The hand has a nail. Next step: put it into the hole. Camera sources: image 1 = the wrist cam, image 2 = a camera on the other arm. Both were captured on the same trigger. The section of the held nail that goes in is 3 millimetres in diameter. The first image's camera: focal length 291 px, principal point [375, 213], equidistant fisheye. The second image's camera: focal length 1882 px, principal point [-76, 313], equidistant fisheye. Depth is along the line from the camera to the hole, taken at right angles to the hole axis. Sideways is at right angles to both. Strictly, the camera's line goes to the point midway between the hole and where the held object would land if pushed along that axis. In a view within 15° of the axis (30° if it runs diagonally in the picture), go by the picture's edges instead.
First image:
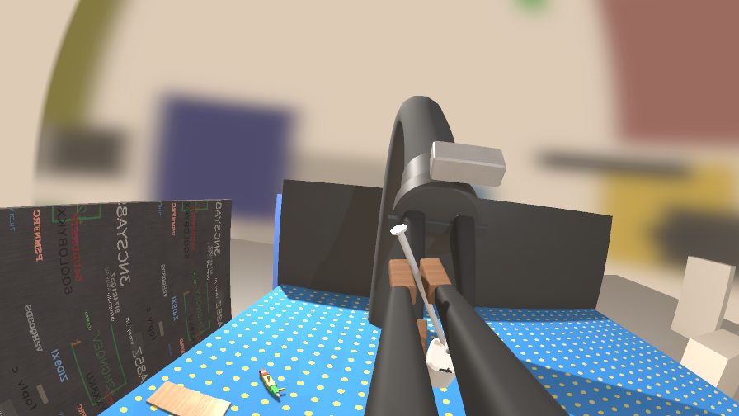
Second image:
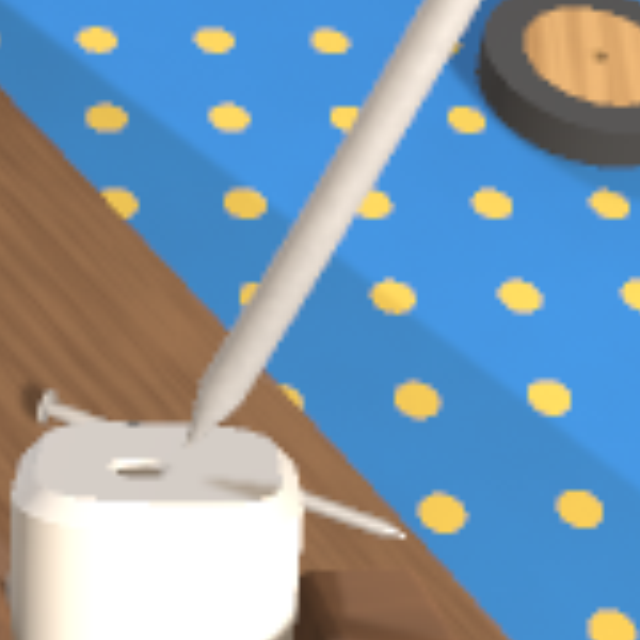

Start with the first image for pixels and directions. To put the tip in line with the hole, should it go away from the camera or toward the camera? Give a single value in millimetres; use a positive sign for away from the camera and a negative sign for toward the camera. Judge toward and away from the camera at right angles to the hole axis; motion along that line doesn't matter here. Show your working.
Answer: The first image: tip at [444, 346], hole at [449, 351]
The second image: tip at [187, 446], hole at [140, 467]
Let g be the gap along the axis, d the offset away from the first image's camera, and s the offset to the right in the first image
s ≈ -3.3 mm
In the first image it looks 1.3 mm out along the axis: 0.48 g + 0.88 d + 0.02 s = 1.3
In the second image it looks 1.5 mm out along the axis: 0.95 g - 0.29 d + 0.09 s = 1.5
Solving: g = 2.0 mm, d = 0.4 mm
Final answer: -0.4

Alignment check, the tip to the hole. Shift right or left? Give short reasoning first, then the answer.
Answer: Tip at [444, 346], hole at [449, 351]
Gap along the axis ≈ 2.0 mm
Pushed straight in, it lands at [444, 347]
Its miss has a component of 6.1 px left
Scale that way ≈ 1.83 px/mm
Offset = 6.1 / 1.83 = 3.3 mm
Final answer: right

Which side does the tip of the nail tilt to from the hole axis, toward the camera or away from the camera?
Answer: toward

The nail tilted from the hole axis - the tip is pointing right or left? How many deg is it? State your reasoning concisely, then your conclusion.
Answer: Tip at [444, 346]
50 mm back along its center line: [417, 275]
If it were straight, that would be at [469, 289]
The difference has a component of 55.5 px left
At about 2.37 px/mm, that's 55.5 / 2.37 = 23.4 mm
Its back end leans asin(23.4 / 50) = 28° that way, so its tip points right
Final answer: right, 28 degrees
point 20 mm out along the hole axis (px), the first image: [458, 333]
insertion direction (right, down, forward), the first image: [-0.02, 0.79, 0.61]
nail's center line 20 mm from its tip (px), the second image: [340, 191]
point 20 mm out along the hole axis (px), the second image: [150, 170]
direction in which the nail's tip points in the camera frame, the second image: [-0.42, 0.81, 0.40]
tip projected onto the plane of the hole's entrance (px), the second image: [186, 475]
